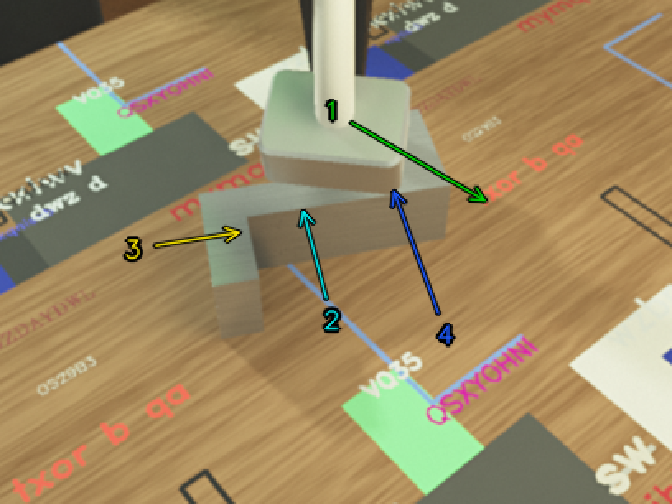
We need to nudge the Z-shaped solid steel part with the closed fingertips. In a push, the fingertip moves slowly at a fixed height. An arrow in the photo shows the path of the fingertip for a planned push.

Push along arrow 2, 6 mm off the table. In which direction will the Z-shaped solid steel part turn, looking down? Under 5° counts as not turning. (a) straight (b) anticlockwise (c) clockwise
c
